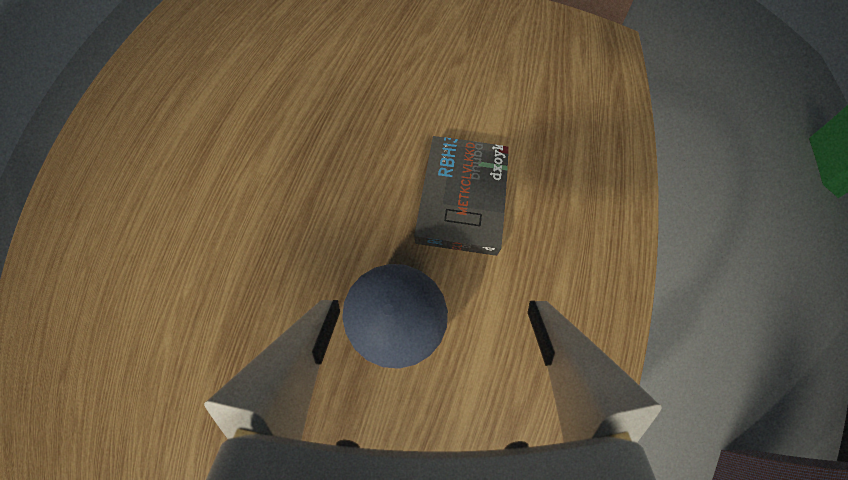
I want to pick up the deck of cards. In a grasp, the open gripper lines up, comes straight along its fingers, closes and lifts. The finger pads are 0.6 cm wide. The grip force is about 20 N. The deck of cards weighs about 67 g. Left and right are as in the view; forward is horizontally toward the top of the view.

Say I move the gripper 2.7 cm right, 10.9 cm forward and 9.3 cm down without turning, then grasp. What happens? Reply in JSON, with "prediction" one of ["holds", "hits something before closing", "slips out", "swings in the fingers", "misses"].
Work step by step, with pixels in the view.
Open fingertips: [419, 176] and [515, 177]
Their height above the table: 1.3 cm
Way in: clear.
The fingers overlap it by 0.9 cm from their tips.
Width at the pads: 6.1 cm
Once gripped, the pads press on it about 10° from head-on.
Weight: about 67 g
Center of mass: [464, 192]
The pads can hold that.
Answer: {"prediction": "holds"}

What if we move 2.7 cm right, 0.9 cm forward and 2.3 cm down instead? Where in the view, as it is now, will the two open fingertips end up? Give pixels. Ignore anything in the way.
[413, 294] and [568, 292]
